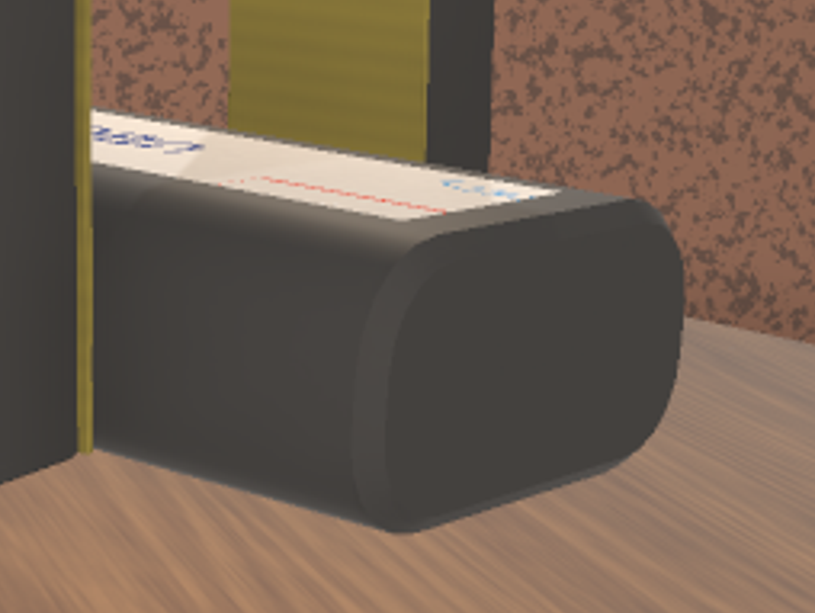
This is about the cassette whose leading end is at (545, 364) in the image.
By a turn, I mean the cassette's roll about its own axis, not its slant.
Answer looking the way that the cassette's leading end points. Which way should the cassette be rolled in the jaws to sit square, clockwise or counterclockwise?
Clockwise
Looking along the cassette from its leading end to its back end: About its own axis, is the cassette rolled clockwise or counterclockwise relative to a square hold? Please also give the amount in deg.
4 deg clockwise
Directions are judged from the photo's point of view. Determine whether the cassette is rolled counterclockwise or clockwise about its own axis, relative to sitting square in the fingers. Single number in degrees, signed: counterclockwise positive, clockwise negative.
-4
